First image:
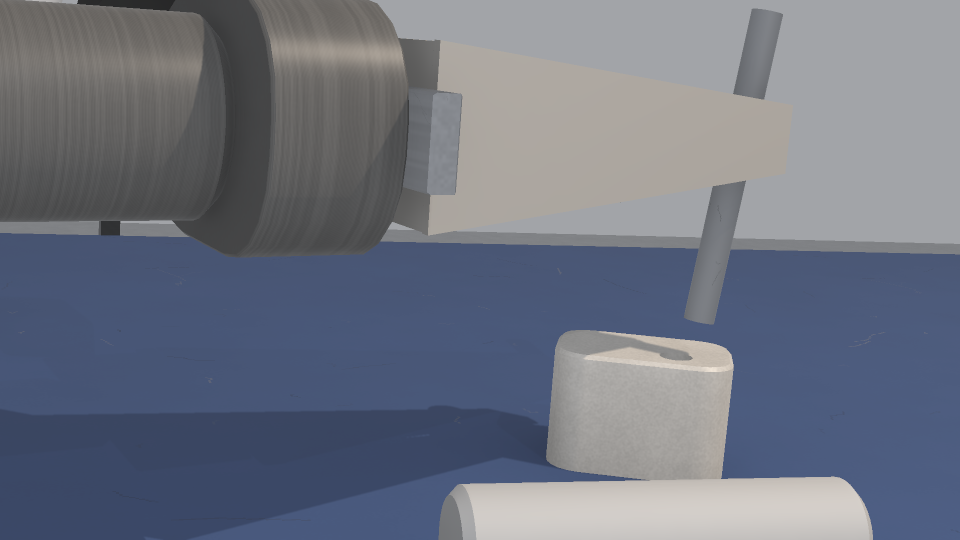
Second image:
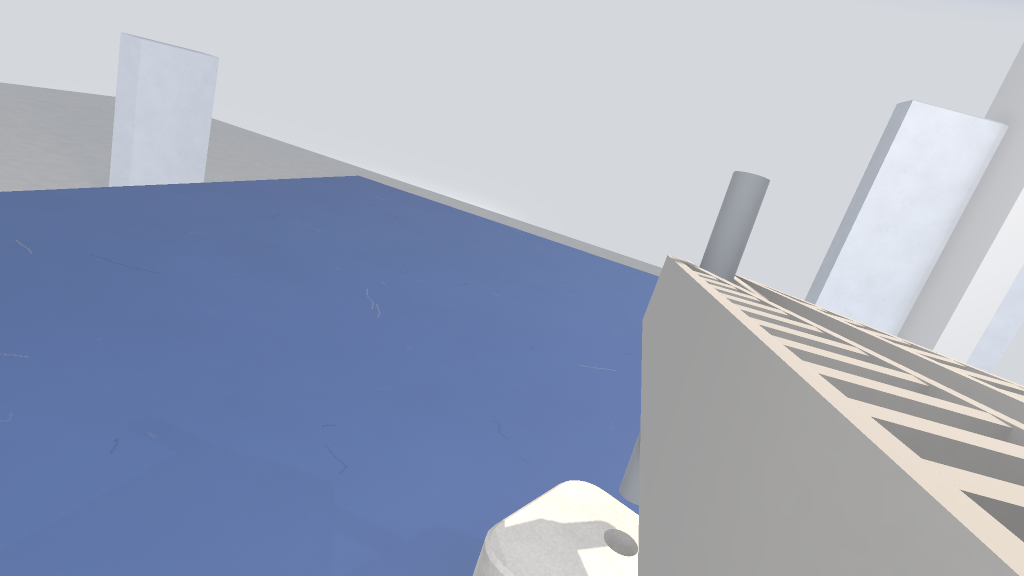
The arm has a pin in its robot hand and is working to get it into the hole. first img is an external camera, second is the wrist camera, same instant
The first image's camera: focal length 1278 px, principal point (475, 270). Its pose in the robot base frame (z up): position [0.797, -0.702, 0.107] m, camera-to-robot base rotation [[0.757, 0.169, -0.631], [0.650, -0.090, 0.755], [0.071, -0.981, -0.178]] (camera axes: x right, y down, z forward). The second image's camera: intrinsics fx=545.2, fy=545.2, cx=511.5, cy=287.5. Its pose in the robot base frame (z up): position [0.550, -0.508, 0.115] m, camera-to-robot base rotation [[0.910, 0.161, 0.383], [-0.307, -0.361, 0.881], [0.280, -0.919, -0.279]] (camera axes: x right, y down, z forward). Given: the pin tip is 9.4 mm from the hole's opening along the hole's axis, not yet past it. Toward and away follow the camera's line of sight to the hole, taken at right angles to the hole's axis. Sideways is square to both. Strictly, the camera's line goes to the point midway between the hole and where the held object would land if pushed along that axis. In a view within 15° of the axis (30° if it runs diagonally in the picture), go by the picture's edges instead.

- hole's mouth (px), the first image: (676, 356)
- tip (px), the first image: (698, 320)
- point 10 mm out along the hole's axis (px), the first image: (680, 318)
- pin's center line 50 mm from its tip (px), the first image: (741, 127)
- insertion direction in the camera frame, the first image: [-0.07, 0.98, 0.18]
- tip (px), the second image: (634, 496)
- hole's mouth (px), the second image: (620, 542)
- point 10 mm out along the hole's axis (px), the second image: (635, 508)
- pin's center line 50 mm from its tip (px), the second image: (705, 301)
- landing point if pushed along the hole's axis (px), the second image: (621, 527)
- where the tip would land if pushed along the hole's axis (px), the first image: (695, 356)

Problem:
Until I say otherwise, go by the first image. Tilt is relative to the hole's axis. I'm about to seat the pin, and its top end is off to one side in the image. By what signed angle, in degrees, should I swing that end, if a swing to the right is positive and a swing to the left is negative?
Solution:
-6.4°

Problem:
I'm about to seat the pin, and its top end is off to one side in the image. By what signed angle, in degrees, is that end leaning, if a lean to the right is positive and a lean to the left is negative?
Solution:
6.4°

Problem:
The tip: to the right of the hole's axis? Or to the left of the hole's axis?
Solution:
right

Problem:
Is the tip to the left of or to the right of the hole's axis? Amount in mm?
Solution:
right, 4.8 mm

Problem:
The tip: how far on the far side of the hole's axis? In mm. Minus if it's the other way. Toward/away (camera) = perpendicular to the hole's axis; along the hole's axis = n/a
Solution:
2.6

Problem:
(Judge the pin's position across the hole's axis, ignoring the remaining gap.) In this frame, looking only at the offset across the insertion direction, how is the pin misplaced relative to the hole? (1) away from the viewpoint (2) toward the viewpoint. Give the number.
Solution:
1

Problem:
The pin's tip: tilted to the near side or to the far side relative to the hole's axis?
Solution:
near side

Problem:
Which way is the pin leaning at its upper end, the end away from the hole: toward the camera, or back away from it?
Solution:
Back away from it

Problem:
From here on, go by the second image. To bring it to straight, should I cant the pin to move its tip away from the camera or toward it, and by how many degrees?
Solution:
Tip away from the camera, 7.4°

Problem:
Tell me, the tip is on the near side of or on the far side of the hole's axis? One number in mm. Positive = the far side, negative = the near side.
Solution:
5.3

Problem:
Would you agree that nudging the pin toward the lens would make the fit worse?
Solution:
No
